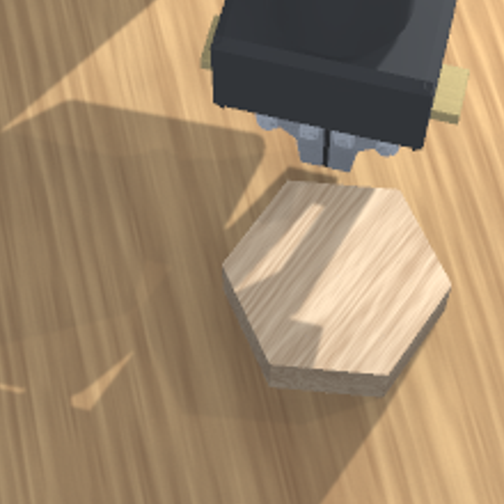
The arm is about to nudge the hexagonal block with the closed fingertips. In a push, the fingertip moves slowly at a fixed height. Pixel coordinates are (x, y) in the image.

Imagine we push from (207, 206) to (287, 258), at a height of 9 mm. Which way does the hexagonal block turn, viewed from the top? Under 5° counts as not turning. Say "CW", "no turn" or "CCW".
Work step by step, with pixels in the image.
In the image, it goes mostly right.
The center of mass is at (335, 287).
The push's line passes through the center of mass.
Pushing right, through the center of mass, slides it with almost no turn.
Answer: no turn
